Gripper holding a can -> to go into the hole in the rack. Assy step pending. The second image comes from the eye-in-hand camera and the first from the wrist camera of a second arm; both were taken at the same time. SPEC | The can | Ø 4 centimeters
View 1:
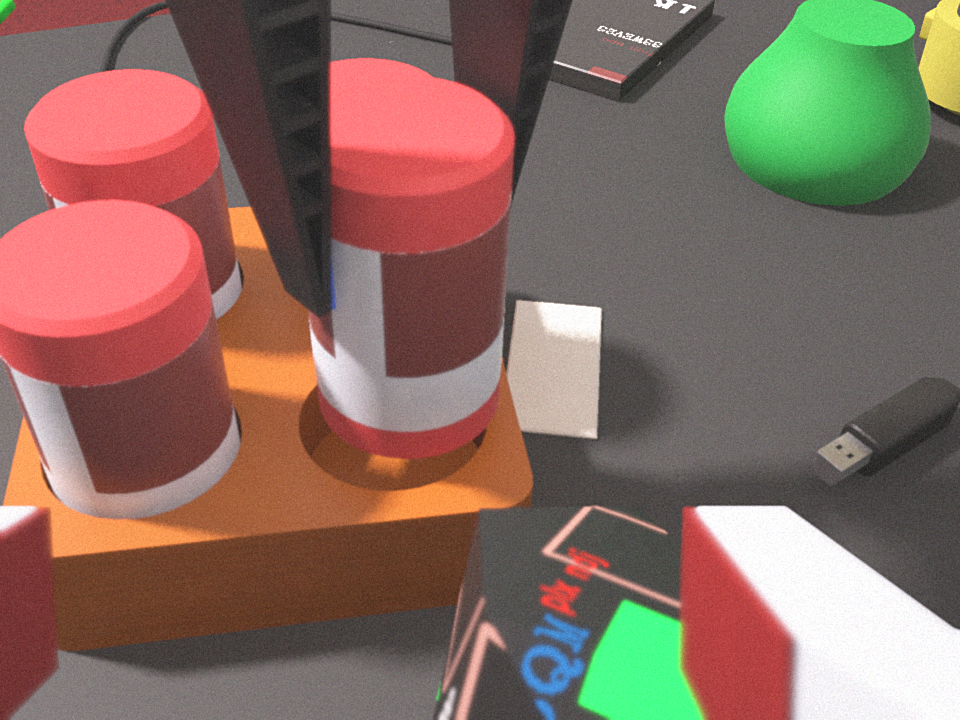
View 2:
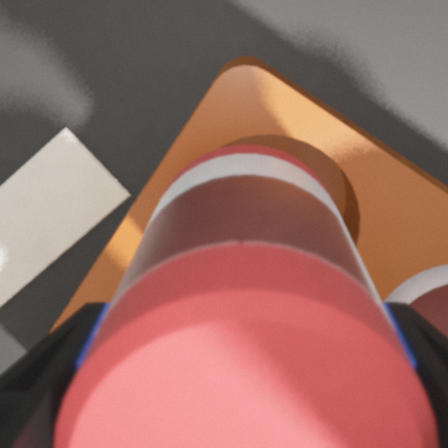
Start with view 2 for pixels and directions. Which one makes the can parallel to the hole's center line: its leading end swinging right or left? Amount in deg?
0 degrees
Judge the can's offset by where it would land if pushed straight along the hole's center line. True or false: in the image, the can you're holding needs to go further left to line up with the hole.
False
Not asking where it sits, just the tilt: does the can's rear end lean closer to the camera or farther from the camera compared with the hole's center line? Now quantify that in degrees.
0 degrees
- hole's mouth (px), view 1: (393, 418)
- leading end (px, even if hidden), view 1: (409, 397)
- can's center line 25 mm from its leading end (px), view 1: (407, 312)
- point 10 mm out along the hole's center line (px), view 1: (392, 386)
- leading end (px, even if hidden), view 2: (246, 231)
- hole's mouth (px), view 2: (267, 225)
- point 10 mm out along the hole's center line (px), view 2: (269, 242)
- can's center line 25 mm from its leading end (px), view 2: (246, 282)
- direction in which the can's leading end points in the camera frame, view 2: [0.00, -0.23, 0.97]
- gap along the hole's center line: 3.2 mm
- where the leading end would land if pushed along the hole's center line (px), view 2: (246, 225)
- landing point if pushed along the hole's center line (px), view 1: (409, 407)
